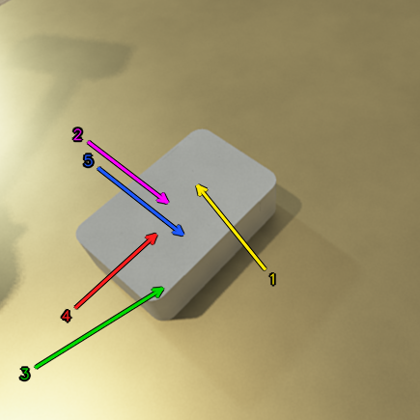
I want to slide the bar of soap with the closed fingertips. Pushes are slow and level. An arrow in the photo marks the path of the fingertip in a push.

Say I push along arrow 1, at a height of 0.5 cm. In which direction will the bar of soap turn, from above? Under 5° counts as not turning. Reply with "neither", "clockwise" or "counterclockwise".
counterclockwise
